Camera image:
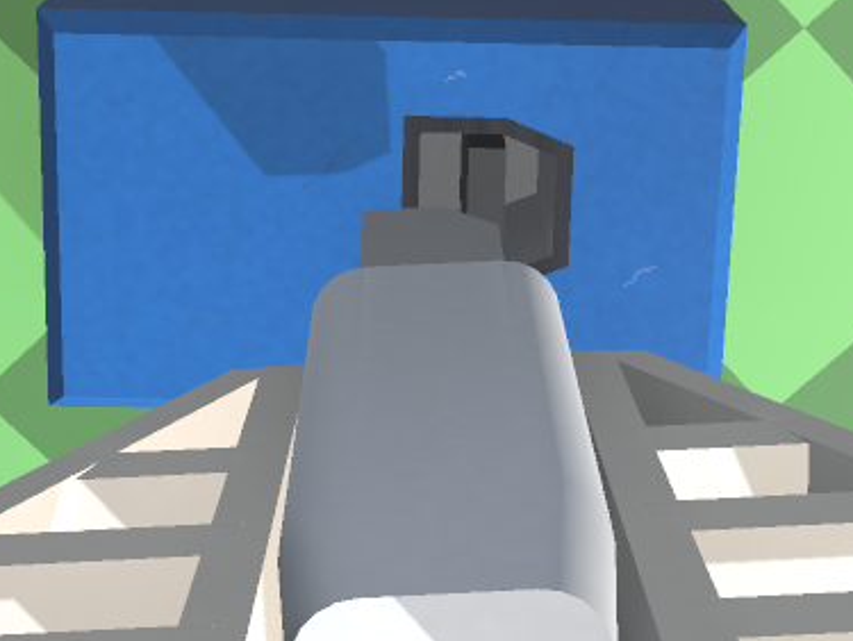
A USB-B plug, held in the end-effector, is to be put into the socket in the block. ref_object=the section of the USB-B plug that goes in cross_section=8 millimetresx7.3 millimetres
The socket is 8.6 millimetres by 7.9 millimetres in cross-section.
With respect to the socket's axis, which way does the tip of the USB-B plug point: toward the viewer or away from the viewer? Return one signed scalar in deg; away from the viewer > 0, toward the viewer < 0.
0
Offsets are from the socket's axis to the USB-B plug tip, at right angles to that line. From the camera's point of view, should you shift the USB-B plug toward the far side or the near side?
The near side
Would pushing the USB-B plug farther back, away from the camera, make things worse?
Yes
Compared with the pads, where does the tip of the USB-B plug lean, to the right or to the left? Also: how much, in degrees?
0°
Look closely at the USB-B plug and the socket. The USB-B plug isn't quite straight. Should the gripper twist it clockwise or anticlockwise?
clockwise
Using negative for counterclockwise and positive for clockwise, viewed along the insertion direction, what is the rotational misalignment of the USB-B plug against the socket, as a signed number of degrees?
-4°
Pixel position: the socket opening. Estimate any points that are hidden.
(486, 205)
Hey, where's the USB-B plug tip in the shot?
(433, 274)
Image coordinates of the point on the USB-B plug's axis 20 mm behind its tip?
(441, 435)
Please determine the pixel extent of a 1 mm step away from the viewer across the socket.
16.4
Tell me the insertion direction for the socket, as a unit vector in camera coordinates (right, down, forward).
[-0.02, -0.24, 0.97]
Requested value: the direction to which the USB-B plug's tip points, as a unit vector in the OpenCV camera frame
[-0.02, -0.24, 0.97]
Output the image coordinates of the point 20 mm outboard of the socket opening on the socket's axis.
(506, 339)
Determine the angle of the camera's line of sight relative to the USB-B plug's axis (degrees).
20
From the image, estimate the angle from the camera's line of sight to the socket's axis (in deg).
18
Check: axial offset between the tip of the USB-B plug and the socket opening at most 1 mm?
No
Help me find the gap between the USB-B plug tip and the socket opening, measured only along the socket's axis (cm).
0.54
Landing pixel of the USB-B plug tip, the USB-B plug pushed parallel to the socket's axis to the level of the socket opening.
(432, 242)
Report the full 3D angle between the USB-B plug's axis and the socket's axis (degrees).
0
